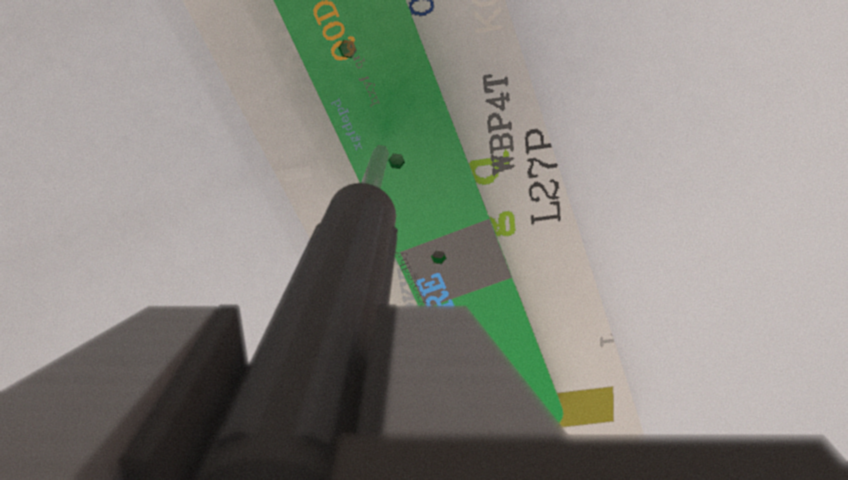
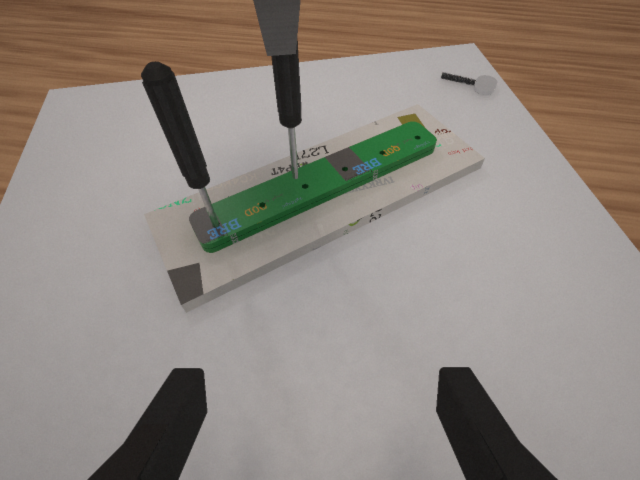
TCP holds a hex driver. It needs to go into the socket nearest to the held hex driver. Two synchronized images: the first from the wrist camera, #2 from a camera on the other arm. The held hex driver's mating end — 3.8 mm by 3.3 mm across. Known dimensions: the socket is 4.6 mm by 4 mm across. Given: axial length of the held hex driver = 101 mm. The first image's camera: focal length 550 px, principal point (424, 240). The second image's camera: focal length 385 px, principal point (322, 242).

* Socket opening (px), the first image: (396, 161)
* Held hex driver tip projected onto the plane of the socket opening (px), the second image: (297, 190)

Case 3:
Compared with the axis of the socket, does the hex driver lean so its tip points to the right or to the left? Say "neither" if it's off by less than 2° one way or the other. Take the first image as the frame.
neither
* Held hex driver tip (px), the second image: (295, 177)
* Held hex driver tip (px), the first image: (381, 151)

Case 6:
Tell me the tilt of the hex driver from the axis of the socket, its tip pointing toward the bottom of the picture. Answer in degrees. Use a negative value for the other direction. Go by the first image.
-0.7
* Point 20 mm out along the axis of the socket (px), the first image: (392, 184)
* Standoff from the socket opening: 11.6 mm

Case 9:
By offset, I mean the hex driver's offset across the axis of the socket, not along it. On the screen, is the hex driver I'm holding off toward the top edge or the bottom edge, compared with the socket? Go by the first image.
top

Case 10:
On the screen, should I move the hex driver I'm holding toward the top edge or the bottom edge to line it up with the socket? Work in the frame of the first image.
bottom
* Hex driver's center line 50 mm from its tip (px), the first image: (355, 238)
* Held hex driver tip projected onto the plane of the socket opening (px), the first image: (384, 140)
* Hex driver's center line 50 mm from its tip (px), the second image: (289, 103)
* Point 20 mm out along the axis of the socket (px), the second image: (303, 162)
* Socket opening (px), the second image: (305, 186)
